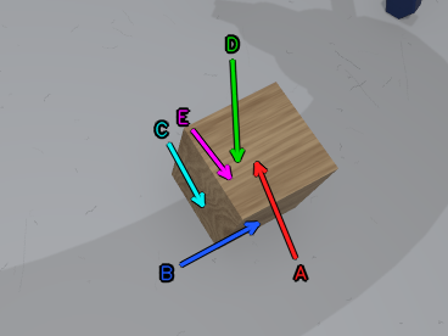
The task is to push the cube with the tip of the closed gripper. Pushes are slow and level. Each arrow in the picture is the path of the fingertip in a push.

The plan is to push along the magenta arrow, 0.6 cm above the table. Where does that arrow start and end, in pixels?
From [193, 130] to [229, 177]

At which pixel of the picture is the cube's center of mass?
[244, 171]

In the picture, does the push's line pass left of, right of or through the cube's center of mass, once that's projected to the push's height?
Through it

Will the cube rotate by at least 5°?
No.
